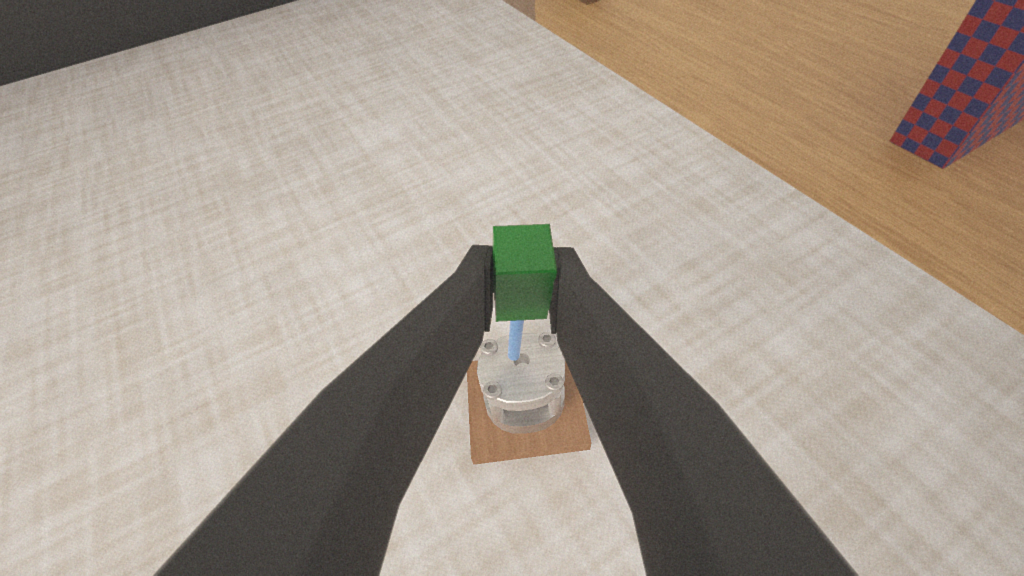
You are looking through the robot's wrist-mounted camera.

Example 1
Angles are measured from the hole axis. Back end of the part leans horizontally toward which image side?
Right

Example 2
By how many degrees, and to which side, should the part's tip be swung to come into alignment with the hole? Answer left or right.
5.2 degrees, right

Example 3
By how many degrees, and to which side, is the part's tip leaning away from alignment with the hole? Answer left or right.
5.2 degrees, left

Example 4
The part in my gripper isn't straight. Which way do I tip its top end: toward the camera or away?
Away from the camera.

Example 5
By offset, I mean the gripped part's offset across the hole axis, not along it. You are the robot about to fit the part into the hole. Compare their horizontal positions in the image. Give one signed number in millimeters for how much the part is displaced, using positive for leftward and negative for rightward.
+2.7 mm

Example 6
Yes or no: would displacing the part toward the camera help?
No
